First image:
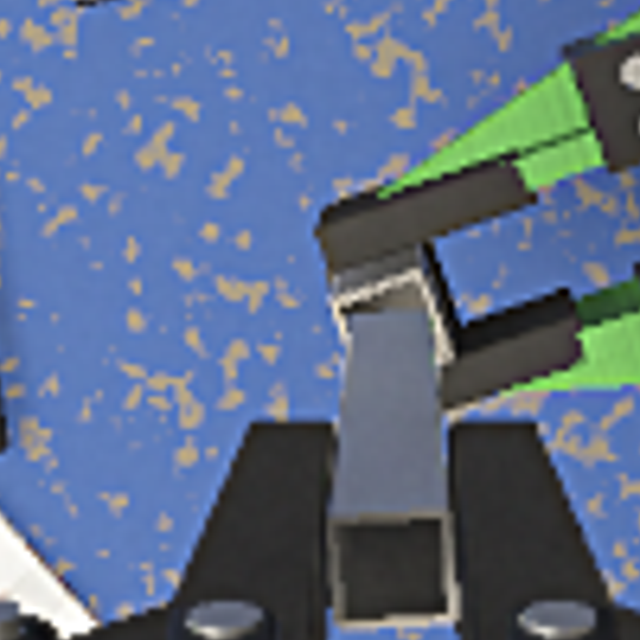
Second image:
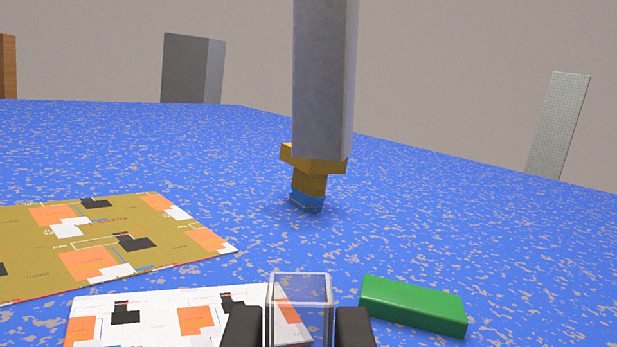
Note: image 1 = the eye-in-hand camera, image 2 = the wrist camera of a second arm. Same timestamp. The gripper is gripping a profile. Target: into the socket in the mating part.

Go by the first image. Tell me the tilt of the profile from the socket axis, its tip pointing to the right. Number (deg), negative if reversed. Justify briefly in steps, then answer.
Tip at (392, 351)
50 mm back along its center line: (392, 478)
If it were straight, that would be at (392, 478)
The difference has a component of 0.0 px to the left
At about 10.73 px/mm, that's 0.0 / 10.73 = 0.0 mm
Its rear end leans asin(0.0 / 50) = 0° that way
=> 0
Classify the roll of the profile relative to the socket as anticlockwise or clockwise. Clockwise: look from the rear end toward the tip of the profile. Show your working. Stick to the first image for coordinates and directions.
Across its tip, its midline runs from (351, 354) to (433, 349)
Matched to the socket, that would run from (353, 365) to (431, 338)
So it's rolled about 16° clockwise
=> clockwise
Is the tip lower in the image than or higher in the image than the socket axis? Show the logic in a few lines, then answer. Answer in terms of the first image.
Tip at (392, 351), socket at (392, 330)
Gap along the axis ≈ 29.6 mm
Pushed straight in, it lands at (392, 300)
Its miss has a component of 29.8 px toward the top of the picture
Scale that way ≈ 7.09 px/mm
Offset = 29.8 / 7.09 = 4.2 mm
=> higher
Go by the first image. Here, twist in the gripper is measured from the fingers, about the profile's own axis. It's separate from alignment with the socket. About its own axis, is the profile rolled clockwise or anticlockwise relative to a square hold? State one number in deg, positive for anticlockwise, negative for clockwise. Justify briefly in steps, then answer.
Across its tip, its midline runs from (351, 354) to (433, 349)
Square in the fingers, that would run from (351, 351) to (433, 351)
So it's rolled about 4° anticlockwise
=> 4
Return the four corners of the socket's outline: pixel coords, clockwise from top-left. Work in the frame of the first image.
(338, 305), (417, 277), (445, 354), (367, 382)
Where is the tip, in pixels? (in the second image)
(322, 153)
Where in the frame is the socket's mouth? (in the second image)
(299, 287)
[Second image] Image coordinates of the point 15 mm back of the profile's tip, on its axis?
(325, 74)
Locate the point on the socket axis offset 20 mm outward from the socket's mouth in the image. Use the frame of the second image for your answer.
(301, 198)
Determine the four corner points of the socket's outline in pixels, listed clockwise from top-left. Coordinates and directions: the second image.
(274, 273), (325, 274), (328, 302), (270, 301)
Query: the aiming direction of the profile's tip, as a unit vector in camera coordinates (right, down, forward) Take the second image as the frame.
[-0.02, 0.97, 0.25]
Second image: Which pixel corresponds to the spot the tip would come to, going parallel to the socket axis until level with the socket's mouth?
(318, 290)
